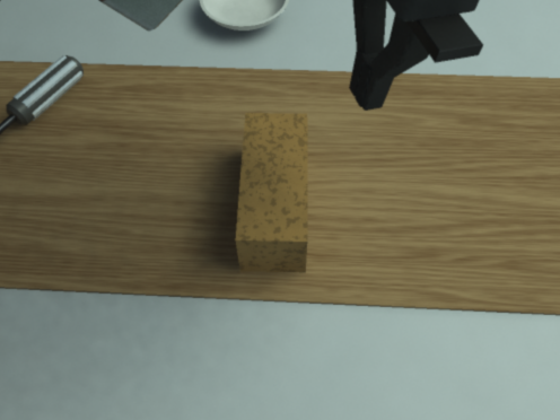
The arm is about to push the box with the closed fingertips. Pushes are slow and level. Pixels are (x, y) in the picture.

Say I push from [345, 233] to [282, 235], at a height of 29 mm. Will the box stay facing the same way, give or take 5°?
No.

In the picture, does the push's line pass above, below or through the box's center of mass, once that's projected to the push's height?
Below it

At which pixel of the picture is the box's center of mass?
[274, 190]

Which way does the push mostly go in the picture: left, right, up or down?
left
